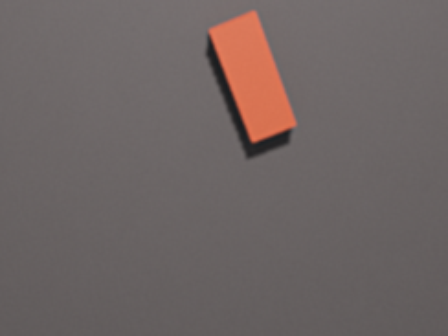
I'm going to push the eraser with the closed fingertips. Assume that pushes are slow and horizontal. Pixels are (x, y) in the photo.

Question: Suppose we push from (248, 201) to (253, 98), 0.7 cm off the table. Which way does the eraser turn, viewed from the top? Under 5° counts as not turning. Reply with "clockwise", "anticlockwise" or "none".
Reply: none
